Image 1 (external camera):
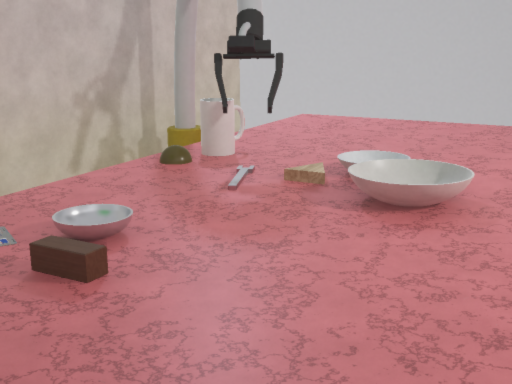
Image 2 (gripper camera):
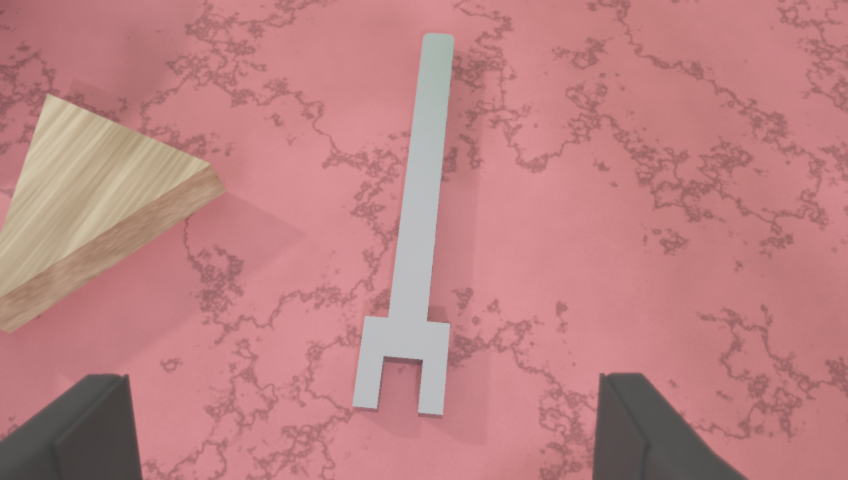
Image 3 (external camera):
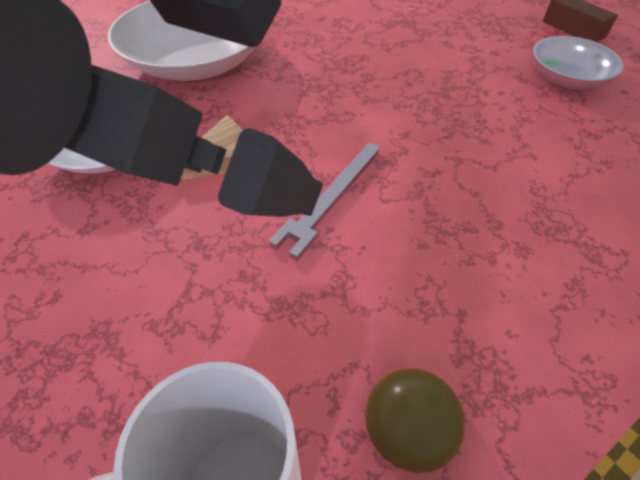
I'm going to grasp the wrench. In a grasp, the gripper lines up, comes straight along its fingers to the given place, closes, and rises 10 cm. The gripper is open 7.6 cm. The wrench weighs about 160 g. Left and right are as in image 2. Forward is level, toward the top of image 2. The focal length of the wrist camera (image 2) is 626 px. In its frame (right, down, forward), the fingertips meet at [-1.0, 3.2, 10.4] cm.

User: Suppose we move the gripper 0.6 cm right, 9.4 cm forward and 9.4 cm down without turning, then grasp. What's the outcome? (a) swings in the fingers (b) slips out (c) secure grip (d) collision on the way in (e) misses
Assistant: b

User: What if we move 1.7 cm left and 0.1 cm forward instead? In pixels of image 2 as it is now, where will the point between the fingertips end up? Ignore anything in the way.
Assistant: [263, 427]

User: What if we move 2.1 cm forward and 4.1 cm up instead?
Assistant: [342, 201]

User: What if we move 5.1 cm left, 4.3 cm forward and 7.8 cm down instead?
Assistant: [228, 327]
